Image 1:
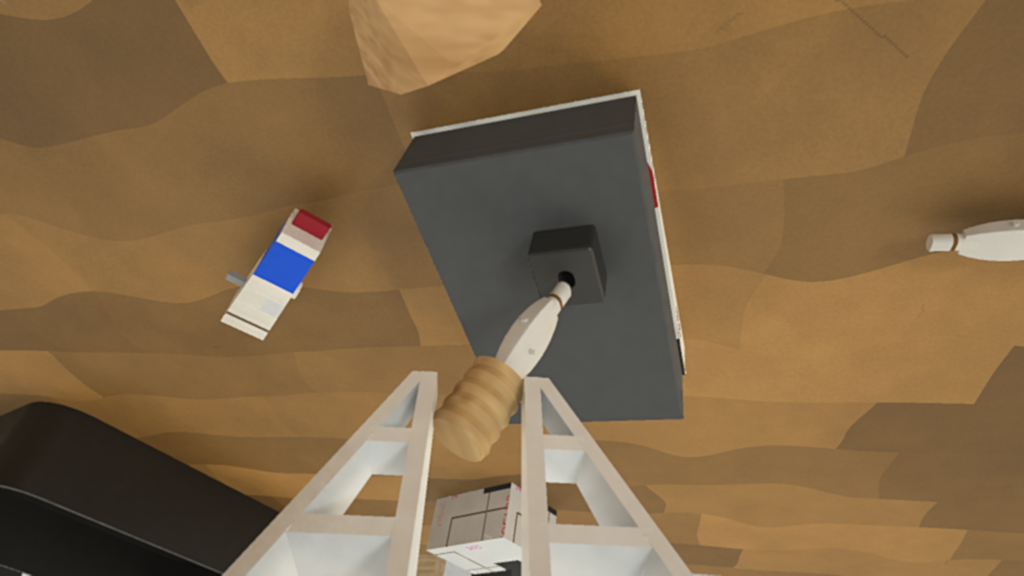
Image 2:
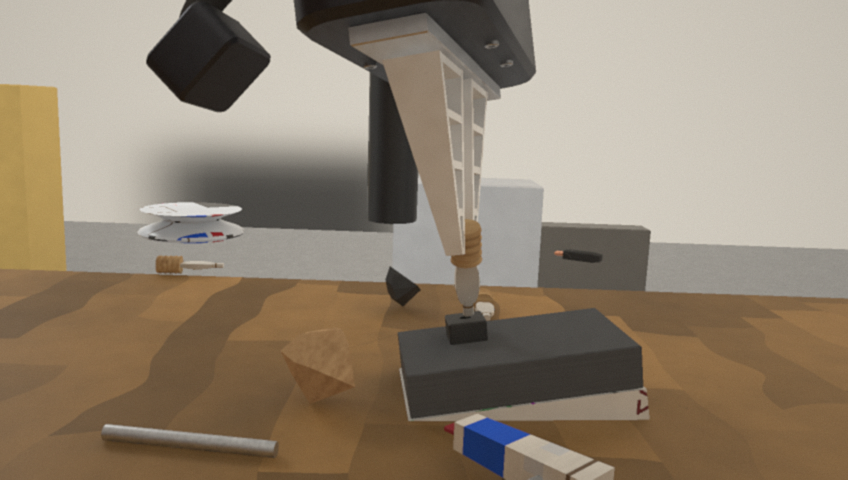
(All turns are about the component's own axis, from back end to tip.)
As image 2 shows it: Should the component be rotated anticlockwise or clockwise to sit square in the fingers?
clockwise
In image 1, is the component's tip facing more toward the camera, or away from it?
away
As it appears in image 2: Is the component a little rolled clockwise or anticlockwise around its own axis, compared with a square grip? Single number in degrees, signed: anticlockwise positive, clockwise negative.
20.4
